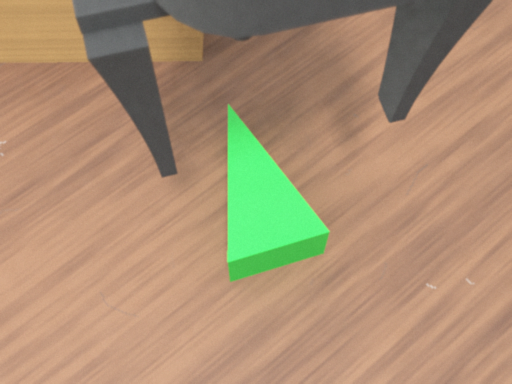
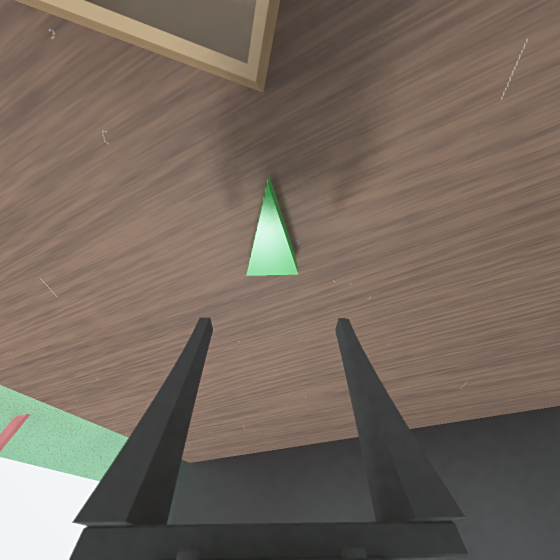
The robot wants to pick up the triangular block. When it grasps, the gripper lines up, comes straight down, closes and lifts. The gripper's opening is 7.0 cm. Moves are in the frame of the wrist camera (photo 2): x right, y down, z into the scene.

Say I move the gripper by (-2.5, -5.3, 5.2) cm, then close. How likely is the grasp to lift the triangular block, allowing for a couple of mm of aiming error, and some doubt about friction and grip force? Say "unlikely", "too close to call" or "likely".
unlikely

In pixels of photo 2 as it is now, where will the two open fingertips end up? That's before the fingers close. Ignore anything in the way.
(200, 243) and (288, 244)

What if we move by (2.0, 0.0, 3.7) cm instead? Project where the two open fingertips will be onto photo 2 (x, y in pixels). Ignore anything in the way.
(254, 313) and (350, 313)

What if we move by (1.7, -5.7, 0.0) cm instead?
(241, 220) and (366, 222)

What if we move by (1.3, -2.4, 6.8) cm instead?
(250, 279) and (331, 280)

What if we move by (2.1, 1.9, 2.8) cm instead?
(255, 342) and (356, 342)
